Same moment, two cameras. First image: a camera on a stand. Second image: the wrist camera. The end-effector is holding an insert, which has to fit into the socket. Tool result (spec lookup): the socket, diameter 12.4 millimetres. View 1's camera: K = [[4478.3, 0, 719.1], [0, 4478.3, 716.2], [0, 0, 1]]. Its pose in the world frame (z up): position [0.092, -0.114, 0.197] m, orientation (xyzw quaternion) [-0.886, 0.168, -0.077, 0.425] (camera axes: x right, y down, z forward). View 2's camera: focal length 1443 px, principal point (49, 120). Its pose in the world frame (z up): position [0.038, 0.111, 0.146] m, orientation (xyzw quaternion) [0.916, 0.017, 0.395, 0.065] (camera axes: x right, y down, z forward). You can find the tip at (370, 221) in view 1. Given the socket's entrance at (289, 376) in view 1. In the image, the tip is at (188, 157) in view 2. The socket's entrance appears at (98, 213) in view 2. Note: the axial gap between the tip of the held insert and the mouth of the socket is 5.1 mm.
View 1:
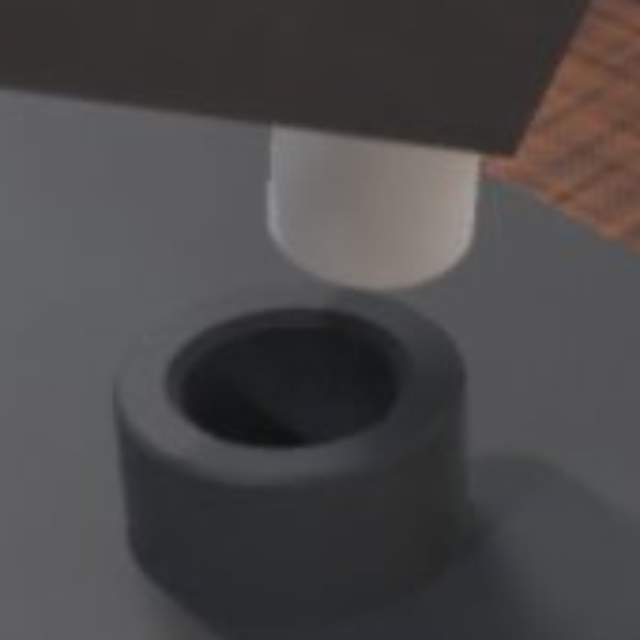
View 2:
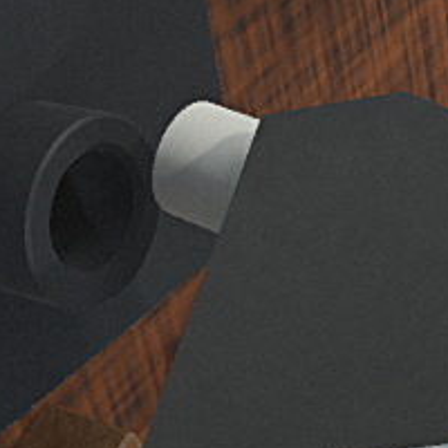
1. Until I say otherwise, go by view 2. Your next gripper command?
Tilt the insert's tail end 9 deg toward the top of the picture and 5 deg toward the viewer, pivoting on its tip. Shift the insert 7.2 mm toward the bottom of the picture and 5.8 mm toward the viewer. Then slide it straight in.
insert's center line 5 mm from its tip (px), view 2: (230, 173)
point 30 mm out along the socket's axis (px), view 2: (365, 275)
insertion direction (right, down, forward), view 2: [-0.72, -0.13, 0.68]
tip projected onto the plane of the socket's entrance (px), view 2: (149, 150)
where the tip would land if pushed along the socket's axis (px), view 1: (375, 296)
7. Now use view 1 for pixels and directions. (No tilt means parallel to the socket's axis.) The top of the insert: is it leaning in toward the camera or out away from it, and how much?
In toward the camera, 8 degrees
